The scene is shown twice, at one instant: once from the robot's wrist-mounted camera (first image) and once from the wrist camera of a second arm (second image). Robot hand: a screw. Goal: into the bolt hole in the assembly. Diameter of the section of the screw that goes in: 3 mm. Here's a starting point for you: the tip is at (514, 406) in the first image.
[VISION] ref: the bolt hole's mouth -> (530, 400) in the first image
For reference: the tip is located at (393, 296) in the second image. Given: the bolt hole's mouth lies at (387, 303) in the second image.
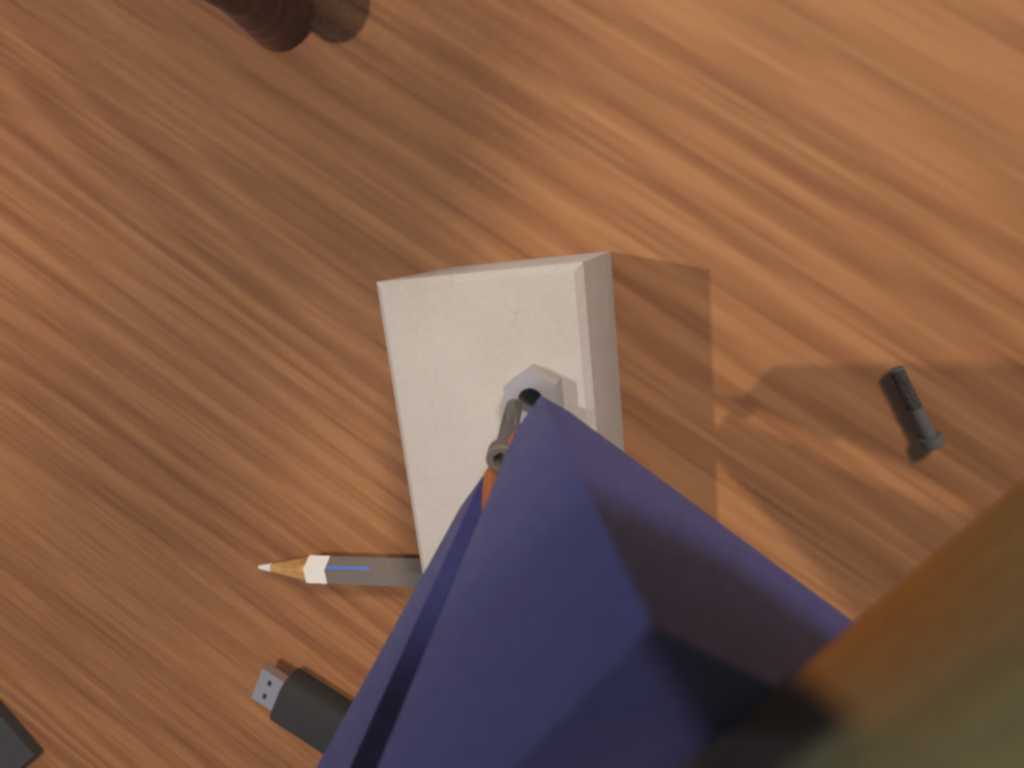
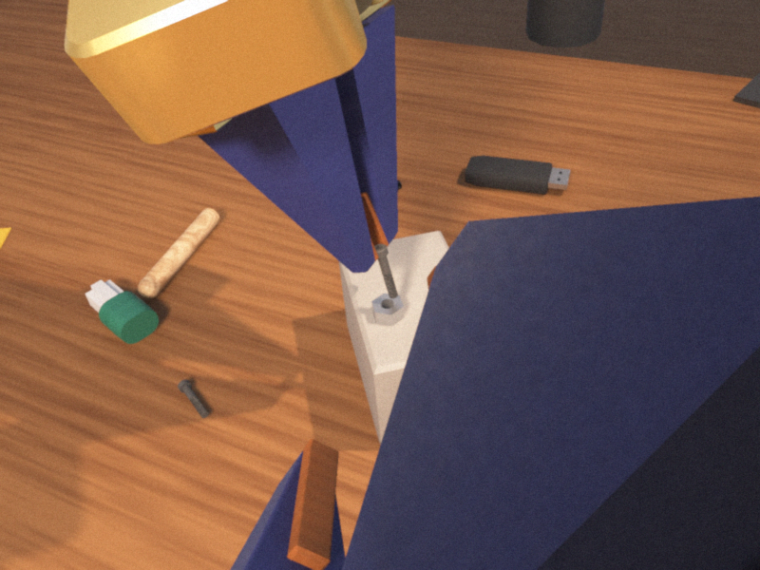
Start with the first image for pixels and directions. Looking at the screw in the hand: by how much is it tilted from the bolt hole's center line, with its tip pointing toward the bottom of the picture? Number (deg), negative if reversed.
-7.2
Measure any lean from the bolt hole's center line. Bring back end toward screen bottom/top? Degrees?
Toward screen top, 7.2°
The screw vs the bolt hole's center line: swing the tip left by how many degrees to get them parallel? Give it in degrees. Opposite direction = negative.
-9.9
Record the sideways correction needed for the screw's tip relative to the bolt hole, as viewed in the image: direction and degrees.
Right, 9.9°
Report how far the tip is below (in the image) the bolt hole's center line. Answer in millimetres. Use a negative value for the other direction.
0.4
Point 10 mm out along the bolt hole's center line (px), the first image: (515, 418)
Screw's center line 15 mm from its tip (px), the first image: (504, 447)
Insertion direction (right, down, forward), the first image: [0.27, -0.25, 0.93]
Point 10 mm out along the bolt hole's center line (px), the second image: (385, 280)
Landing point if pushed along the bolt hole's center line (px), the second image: (394, 302)
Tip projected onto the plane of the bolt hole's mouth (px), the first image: (518, 401)
